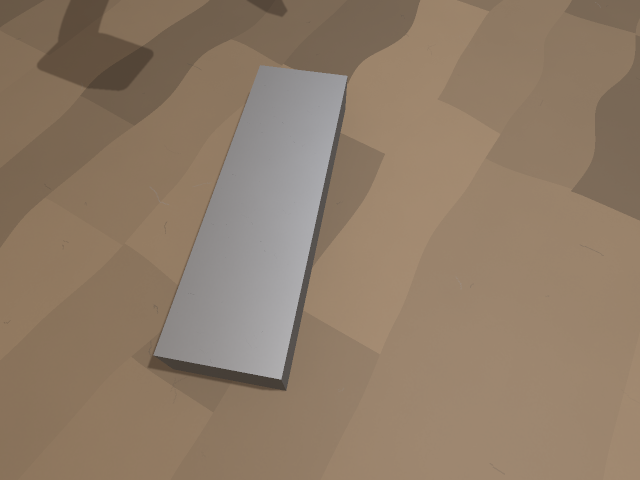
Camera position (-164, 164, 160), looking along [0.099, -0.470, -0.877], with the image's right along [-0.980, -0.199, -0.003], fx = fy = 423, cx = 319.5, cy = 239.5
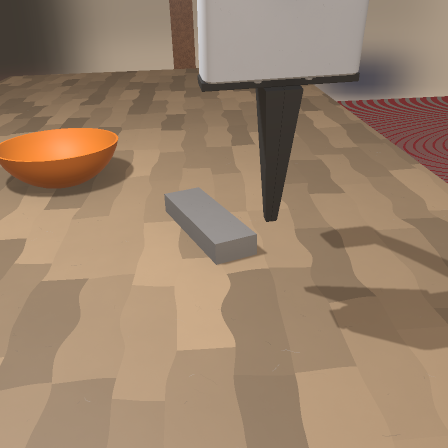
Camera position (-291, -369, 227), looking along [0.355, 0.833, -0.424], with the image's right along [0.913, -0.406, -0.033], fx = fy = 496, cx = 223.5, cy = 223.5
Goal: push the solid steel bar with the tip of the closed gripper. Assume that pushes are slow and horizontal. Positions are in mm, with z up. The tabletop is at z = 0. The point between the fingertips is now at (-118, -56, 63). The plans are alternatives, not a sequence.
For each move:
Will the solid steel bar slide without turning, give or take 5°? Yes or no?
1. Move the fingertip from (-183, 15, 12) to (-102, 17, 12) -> No
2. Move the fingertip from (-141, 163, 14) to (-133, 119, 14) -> Yes
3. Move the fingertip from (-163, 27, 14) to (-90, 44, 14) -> No
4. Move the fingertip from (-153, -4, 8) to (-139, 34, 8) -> No
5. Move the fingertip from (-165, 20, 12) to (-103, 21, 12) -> No
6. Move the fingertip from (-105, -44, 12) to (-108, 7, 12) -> Yes
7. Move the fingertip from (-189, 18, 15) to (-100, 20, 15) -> No
